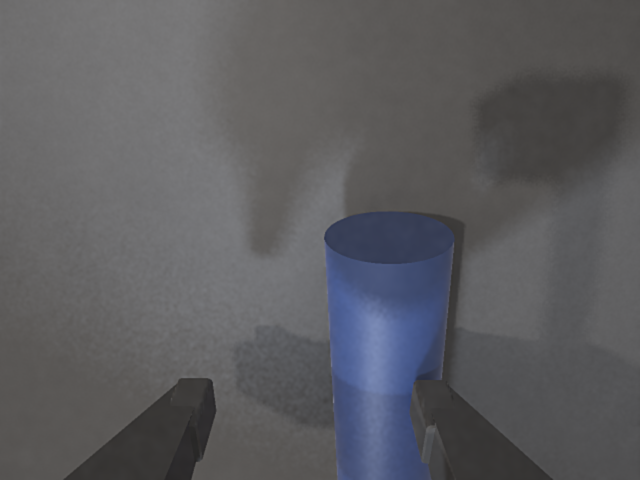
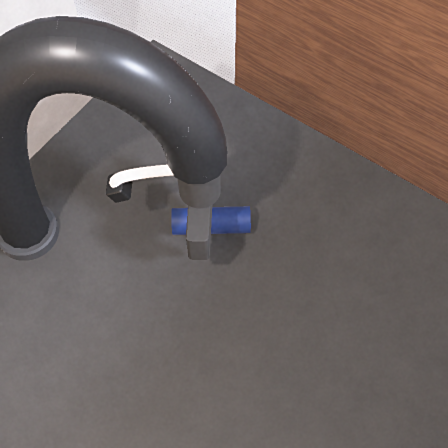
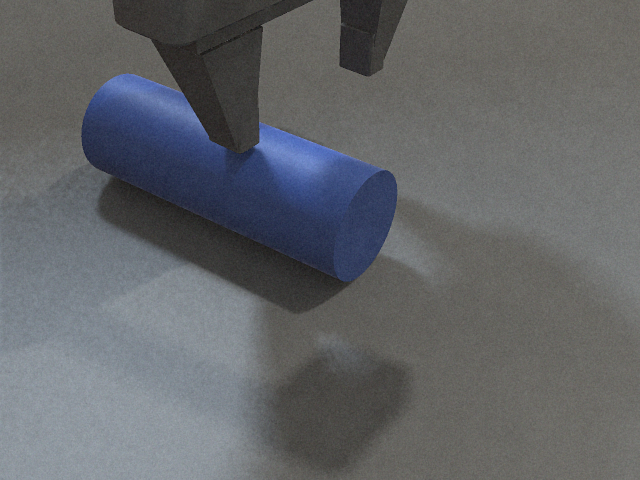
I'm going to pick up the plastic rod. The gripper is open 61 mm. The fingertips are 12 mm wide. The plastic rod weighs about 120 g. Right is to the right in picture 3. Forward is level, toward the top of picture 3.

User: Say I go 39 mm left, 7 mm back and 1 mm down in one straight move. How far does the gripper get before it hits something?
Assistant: All the way
